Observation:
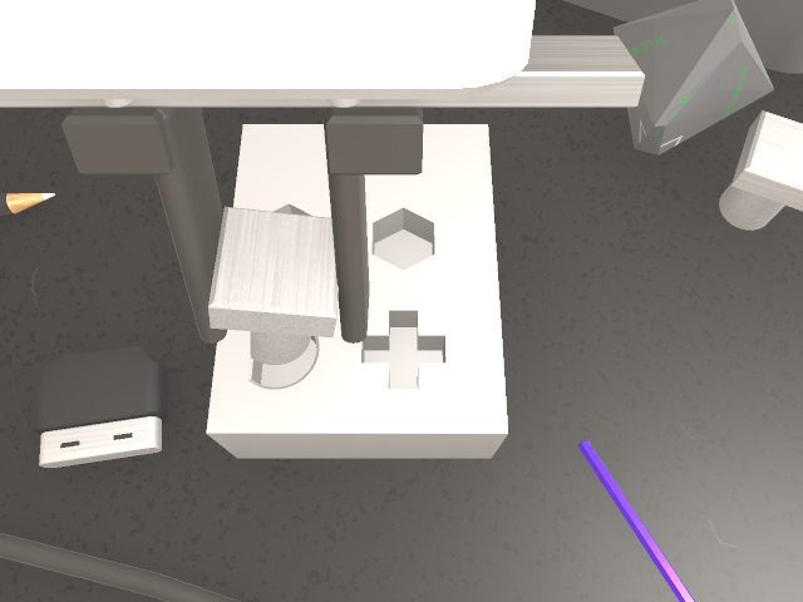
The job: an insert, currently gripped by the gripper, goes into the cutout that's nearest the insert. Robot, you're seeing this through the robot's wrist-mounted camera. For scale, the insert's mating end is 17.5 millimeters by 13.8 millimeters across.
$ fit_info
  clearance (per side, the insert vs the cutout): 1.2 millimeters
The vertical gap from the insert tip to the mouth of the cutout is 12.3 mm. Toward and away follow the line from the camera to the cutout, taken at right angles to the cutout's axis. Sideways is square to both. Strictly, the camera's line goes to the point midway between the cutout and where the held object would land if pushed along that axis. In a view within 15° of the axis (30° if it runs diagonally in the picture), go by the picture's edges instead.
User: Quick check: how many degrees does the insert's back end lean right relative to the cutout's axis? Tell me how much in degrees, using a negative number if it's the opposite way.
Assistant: +13

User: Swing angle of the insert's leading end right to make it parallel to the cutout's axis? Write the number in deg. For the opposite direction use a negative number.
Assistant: +13

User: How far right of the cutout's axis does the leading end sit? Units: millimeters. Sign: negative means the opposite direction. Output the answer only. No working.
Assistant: +1

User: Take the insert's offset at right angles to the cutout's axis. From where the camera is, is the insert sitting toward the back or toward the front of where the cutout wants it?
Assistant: front

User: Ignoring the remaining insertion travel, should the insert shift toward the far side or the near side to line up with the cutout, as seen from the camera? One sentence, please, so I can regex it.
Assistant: It should shift toward the far side.

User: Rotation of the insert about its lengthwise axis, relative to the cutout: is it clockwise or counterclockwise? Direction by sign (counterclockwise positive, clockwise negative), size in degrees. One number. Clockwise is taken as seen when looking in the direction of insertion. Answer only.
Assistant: 0

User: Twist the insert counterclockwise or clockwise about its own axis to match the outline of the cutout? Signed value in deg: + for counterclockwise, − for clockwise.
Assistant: 0

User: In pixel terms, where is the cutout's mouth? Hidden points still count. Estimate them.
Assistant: (277, 349)

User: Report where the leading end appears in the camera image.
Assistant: (274, 332)

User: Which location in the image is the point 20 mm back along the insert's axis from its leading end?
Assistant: (277, 288)

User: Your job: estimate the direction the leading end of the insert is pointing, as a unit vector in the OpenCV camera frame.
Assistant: [-0.19, 0.51, 0.84]

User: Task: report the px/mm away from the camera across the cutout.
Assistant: 3.6

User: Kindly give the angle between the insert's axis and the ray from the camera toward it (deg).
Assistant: 28°

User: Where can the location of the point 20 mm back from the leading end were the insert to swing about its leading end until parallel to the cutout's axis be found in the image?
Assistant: (258, 298)

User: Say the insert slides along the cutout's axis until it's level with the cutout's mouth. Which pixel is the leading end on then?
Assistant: (283, 349)
